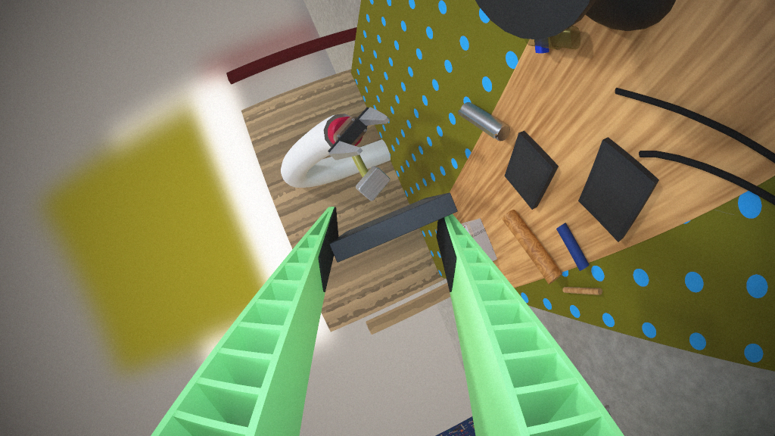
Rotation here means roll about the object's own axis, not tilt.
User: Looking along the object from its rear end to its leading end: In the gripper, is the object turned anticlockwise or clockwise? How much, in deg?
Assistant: anticlockwise, 23°
